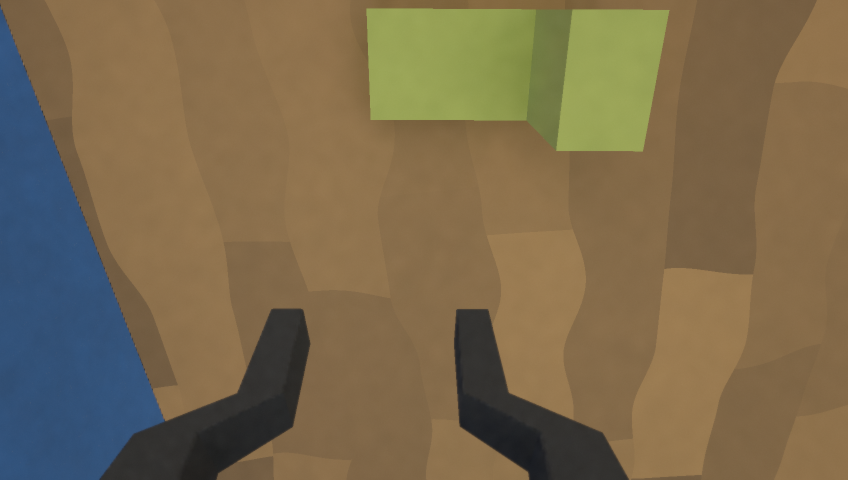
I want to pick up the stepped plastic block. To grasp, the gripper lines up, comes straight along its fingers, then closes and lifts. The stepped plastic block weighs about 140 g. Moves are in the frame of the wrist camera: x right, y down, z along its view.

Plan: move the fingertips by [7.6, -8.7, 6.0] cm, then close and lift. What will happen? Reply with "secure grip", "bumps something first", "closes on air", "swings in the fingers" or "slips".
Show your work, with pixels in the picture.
Open fingertips: [538, 76] and [641, 76]
Their height above the table: 5.0 cm
Way in: clear.
The fingers overlap it by 2.4 cm from their tips.
Width at the pads: 3.2 cm
Once gripped, the pads press on it head-on.
Weight: about 140 g
Center of mass: [537, 70]
The pads can hold that.
Answer: secure grip
